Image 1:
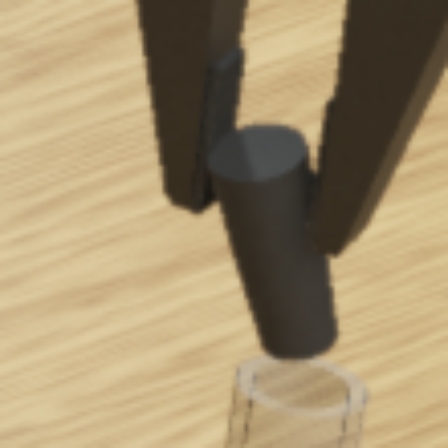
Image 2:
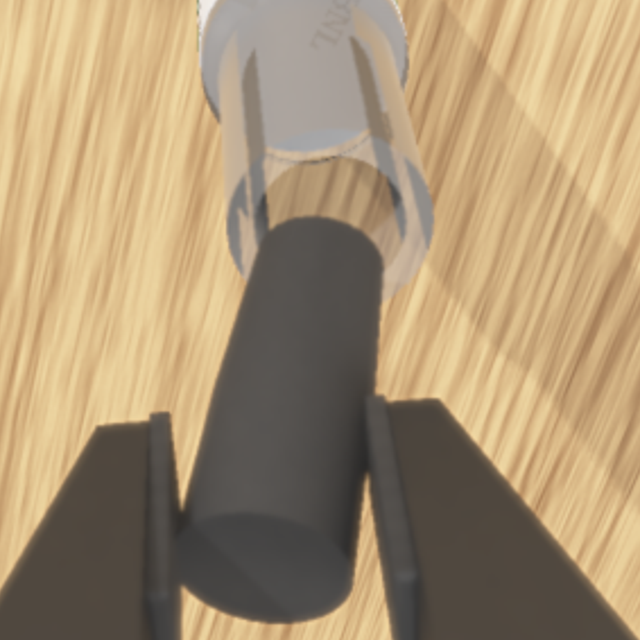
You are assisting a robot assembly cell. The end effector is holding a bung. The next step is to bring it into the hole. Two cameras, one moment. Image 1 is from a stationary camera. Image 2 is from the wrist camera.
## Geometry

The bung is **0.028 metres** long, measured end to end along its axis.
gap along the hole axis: 6.1 mm
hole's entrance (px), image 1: (301, 385)
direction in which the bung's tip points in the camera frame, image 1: [0.29, 0.84, 0.45]
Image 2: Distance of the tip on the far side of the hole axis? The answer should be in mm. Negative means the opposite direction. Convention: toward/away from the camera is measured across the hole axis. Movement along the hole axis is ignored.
-0.2
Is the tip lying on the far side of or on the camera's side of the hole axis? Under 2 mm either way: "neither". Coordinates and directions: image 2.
neither
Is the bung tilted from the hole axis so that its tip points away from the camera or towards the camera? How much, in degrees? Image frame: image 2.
towards, 14.9 deg
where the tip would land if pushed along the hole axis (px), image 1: (292, 381)
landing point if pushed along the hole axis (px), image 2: (314, 226)
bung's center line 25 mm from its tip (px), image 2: (268, 536)
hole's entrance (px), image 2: (330, 226)
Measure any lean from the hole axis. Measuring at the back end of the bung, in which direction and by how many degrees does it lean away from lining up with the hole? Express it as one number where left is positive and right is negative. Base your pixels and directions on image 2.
+13.4°
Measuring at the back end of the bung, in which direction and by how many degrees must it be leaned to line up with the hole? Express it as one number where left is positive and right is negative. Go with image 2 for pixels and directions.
-13.4°
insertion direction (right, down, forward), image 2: [-0.05, -0.58, 0.81]
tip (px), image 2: (320, 264)
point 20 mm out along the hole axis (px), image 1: (324, 238)
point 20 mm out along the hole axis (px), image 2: (351, 362)
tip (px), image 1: (299, 337)
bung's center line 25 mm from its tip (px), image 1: (261, 170)
